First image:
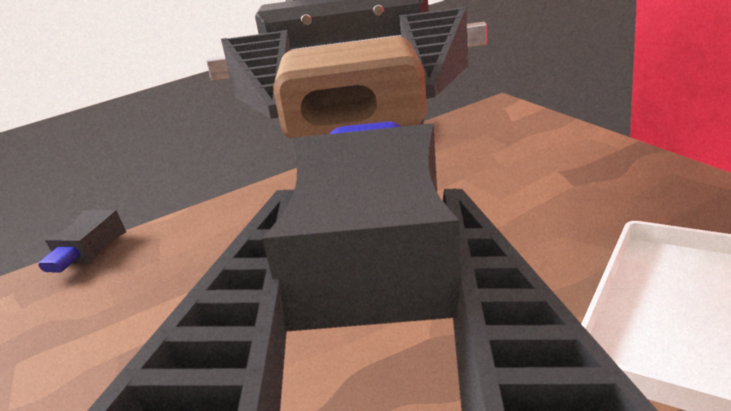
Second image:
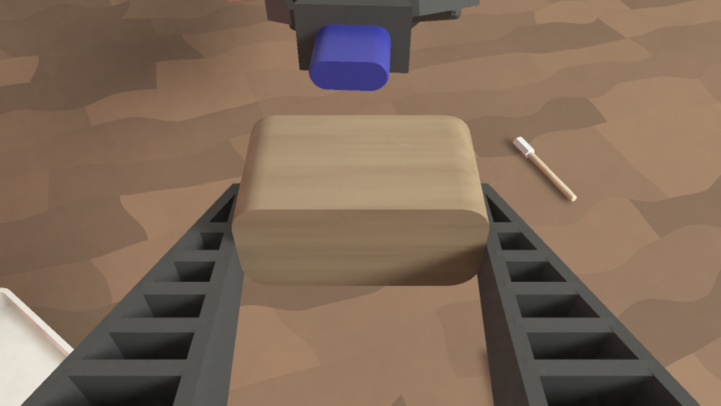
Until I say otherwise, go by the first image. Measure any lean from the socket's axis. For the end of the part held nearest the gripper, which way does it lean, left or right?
left

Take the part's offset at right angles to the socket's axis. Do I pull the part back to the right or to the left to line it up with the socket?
left

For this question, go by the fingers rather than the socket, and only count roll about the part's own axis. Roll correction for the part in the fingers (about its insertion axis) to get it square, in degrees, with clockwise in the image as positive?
5.9°
